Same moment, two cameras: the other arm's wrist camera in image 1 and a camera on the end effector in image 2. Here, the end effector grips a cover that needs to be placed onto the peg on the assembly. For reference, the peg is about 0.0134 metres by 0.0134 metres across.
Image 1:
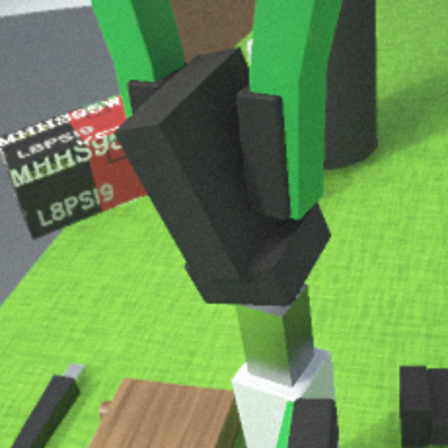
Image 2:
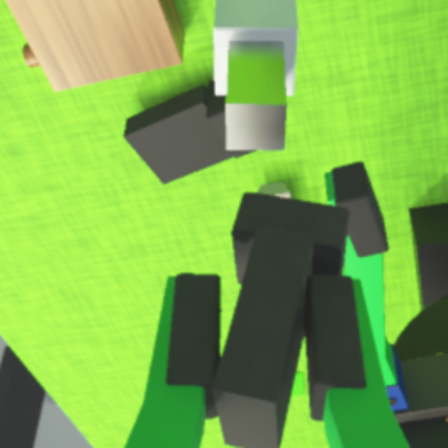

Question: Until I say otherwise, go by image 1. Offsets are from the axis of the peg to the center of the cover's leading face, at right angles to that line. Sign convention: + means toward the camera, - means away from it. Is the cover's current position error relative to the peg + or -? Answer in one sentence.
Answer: The error is +.

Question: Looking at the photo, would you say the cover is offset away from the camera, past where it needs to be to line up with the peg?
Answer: No

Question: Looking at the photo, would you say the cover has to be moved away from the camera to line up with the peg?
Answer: Yes

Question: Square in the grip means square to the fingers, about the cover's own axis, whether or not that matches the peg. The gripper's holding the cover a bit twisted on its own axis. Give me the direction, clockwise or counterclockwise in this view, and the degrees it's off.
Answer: Counterclockwise, 3.7°

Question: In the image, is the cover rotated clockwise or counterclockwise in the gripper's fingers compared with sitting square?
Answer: counterclockwise

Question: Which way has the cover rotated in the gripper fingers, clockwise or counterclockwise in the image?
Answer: Counterclockwise

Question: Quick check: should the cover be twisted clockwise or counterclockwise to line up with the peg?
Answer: clockwise

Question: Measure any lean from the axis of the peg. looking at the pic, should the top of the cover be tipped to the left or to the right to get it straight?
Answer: right
